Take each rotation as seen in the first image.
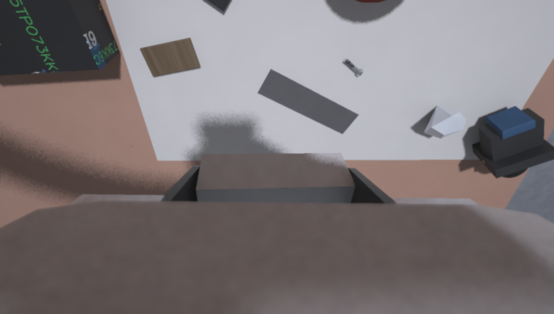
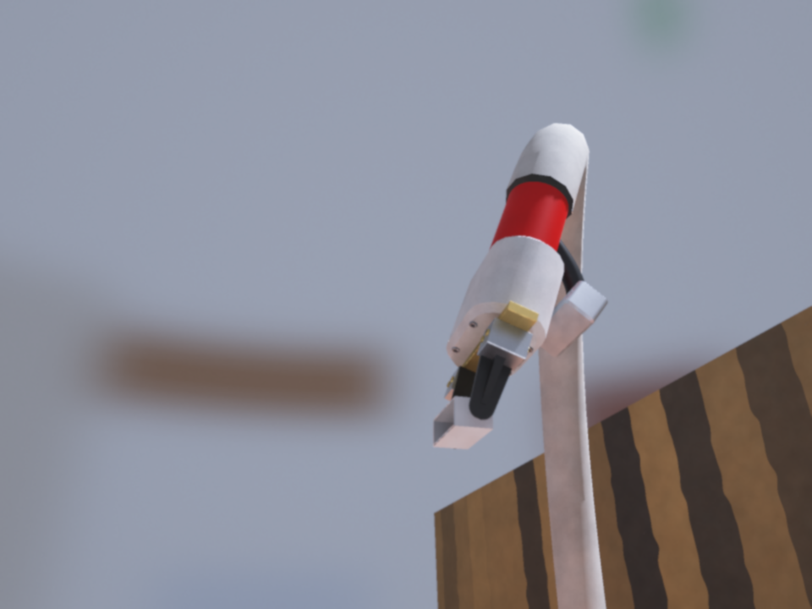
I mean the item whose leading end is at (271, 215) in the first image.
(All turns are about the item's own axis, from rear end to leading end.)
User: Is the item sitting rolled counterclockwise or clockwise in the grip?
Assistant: counterclockwise
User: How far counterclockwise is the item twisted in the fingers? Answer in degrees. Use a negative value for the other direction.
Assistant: 4
